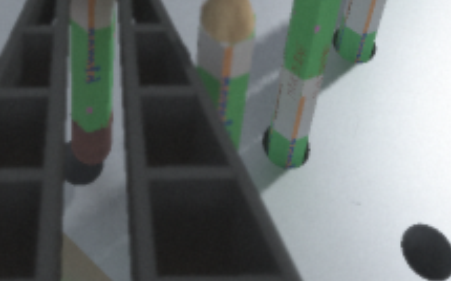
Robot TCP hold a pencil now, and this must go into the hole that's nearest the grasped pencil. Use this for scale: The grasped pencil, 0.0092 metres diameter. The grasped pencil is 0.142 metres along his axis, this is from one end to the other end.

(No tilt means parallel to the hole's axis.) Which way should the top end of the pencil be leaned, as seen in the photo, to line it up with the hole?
Left
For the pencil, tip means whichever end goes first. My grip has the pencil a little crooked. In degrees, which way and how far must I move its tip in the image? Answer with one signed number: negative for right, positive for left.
-3°
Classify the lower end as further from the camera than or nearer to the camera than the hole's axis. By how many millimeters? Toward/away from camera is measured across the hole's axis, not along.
Nearer, 1.6 mm
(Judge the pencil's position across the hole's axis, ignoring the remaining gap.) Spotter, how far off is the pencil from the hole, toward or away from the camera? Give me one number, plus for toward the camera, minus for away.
+1.6 mm
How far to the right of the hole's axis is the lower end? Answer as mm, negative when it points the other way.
2.7
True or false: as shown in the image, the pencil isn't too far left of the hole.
True
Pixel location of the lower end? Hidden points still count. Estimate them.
(91, 146)
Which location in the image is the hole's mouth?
(80, 161)
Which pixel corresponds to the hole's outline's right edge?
(104, 158)
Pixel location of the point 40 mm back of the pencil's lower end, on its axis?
(92, 41)
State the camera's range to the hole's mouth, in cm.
21.3 cm
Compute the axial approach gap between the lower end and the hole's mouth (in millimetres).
9.6 mm
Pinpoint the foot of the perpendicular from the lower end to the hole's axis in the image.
(78, 140)
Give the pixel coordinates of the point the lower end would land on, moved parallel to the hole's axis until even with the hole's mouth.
(93, 166)
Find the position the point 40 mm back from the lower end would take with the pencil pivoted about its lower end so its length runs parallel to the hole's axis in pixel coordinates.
(83, 44)
